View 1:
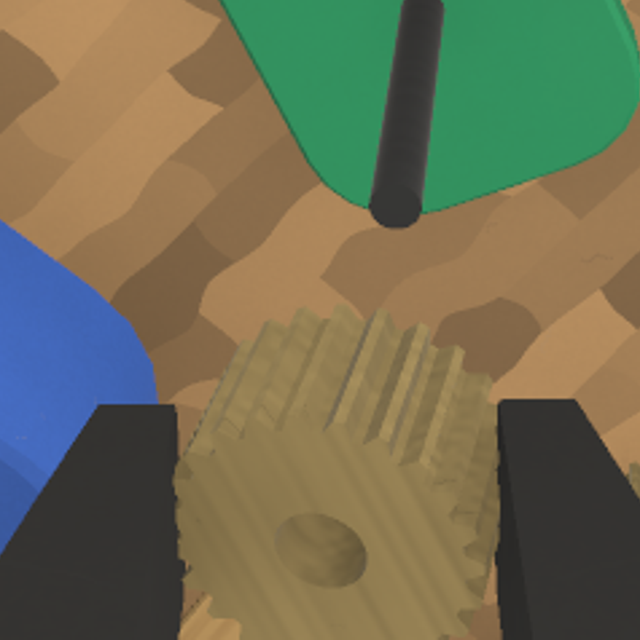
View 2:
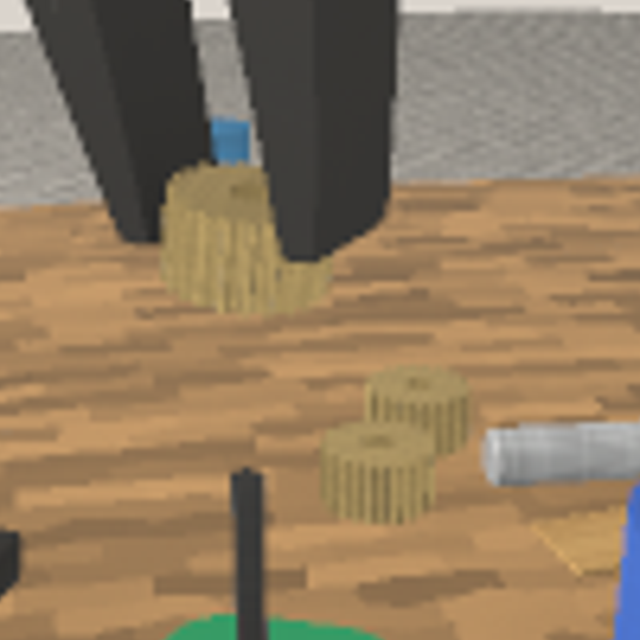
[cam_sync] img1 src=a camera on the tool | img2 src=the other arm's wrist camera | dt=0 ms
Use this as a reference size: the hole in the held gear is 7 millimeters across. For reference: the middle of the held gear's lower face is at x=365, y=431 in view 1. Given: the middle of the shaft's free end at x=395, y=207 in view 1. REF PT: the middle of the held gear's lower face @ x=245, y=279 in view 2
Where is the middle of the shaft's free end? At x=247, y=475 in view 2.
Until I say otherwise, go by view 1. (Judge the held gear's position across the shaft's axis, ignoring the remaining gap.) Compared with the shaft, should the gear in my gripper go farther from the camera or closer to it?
It should go closer to the camera.
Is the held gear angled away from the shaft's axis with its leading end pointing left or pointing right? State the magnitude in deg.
right, 8.7°
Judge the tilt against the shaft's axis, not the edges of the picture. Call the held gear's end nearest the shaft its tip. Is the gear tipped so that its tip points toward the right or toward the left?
Its tip points toward the right.
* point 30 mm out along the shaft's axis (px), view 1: x=366, y=417
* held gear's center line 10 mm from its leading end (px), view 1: x=332, y=518
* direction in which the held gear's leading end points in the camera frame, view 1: [0.25, -0.40, 0.88]
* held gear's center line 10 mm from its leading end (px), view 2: x=251, y=214
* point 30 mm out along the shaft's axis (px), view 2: x=242, y=286
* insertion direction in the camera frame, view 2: [0.02, 0.87, 0.50]
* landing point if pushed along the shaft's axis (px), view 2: x=250, y=474
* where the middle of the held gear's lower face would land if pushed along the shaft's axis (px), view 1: x=395, y=213
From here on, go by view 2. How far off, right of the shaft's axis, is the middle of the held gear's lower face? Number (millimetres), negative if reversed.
0
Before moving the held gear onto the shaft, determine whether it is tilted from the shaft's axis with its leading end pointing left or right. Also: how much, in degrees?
left, 6.6°
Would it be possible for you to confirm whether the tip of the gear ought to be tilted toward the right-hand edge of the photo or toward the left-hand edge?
It ought to be tilted toward the right-hand edge.
